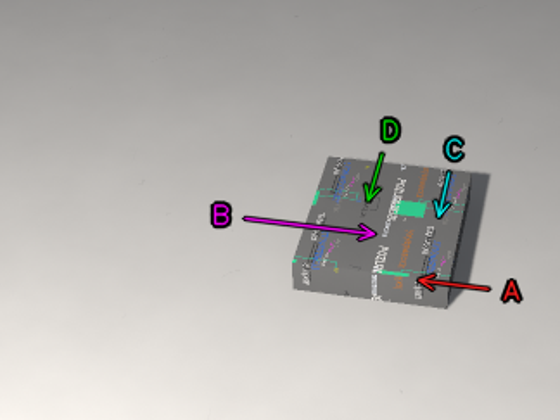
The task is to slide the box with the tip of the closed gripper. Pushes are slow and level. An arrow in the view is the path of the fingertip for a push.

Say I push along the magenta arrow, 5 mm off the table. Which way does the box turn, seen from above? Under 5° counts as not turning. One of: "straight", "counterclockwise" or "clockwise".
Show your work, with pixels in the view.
The push goes from (245, 218) to (373, 234).
In the view, it goes mostly right.
The center of mass is at (384, 229). Projected to the push's height, it's at (384, 235).
The push's line passes through the center of mass.
Pushing right, through the center of mass, slides it with almost no turn.
Answer: straight
